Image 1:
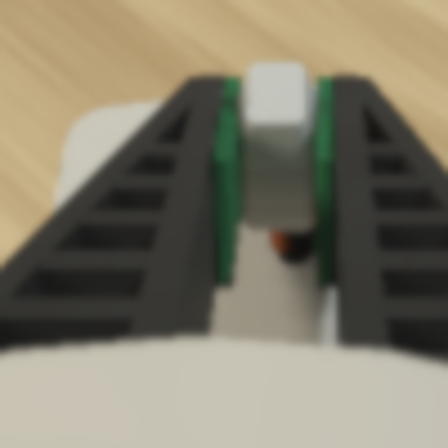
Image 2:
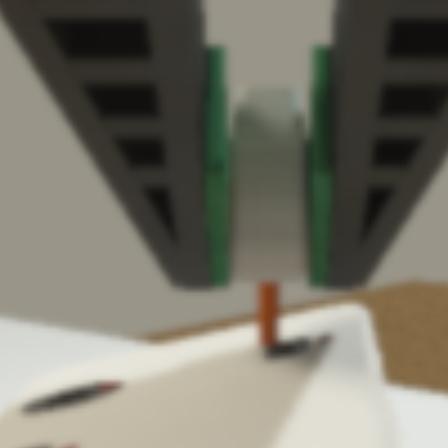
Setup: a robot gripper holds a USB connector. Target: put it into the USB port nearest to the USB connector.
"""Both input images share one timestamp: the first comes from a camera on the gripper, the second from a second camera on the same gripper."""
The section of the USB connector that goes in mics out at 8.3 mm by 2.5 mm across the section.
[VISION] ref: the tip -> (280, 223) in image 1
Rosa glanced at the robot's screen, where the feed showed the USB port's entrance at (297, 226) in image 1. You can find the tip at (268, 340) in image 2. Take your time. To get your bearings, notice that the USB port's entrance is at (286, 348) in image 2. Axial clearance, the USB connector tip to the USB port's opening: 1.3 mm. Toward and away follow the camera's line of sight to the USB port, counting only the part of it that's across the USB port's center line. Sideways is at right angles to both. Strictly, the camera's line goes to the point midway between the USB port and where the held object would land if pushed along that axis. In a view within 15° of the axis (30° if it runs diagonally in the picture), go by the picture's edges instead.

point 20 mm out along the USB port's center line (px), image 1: (253, 135)
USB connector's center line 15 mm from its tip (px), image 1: (278, 153)
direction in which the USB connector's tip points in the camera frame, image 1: [0.00, 0.65, 0.76]
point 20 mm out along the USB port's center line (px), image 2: (242, 165)
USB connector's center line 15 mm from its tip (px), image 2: (268, 199)
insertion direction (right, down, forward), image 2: [0.23, 0.96, 0.13]
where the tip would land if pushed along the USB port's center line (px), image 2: (271, 352)
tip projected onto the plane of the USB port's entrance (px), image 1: (283, 228)

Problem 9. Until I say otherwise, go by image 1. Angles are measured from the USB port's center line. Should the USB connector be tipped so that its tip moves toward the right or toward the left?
Its tip should move toward the right.

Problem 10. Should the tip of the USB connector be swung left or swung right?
It should be swung right.

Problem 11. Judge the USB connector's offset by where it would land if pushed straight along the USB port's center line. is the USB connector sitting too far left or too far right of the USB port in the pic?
too far left

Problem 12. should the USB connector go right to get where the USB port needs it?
yes

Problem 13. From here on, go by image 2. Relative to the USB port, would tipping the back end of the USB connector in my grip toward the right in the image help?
No

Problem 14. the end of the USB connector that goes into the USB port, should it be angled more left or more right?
right
